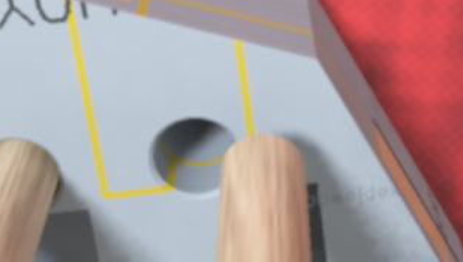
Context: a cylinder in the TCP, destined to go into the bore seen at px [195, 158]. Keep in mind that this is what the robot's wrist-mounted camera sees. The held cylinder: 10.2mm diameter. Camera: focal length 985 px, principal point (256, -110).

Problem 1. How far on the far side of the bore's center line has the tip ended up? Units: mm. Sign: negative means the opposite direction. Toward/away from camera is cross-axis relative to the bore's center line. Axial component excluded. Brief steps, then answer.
Tip at (263, 168), bore at (195, 158)
Gap along the axis ≈ 6.4 mm
Pushed straight in, it lands at (262, 140)
Its miss has a component of 19.2 px towards the camera
Scale that way ≈ 6.88 px/mm
Offset = 19.2 / 6.88 = 2.8 mm
Answer: -2.8
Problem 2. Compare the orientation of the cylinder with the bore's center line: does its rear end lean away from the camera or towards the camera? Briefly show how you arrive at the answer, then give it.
If it were straight, the cylinder would be seen about 33° from end-on
It's seen about 38° from end-on
Its rear end leans 38 - 33 = 5° away from the camera, so its tip points towards the camera
Answer: away
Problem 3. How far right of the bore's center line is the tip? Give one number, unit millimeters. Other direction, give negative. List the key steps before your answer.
Tip at (263, 168), bore at (195, 158)
Gap along the axis ≈ 6.4 mm
Pushed straight in, it lands at (262, 140)
Its miss has a component of 65.9 px right
Scale that way ≈ 7.83 px/mm
Offset = 65.9 / 7.83 = 8.4 mm
Answer: 8.4
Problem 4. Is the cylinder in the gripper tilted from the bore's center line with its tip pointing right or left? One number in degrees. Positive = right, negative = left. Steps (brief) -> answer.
Tip at (263, 168)
10 mm back along its center line: (263, 225)
If it were straight, that would be at (265, 219)
The difference has a component of 1.7 px left
At about 8.95 px/mm, that's 1.7 / 8.95 = 0.2 mm
Its rear end leans asin(0.2 / 10) = 1° that way, so its tip points right
Answer: 1
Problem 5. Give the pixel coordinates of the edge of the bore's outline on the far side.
(195, 196)
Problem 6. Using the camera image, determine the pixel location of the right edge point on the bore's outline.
(239, 159)
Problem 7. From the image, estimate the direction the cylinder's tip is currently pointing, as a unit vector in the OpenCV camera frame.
[0.01, -0.37, 0.93]
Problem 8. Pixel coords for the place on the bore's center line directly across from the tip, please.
(193, 187)
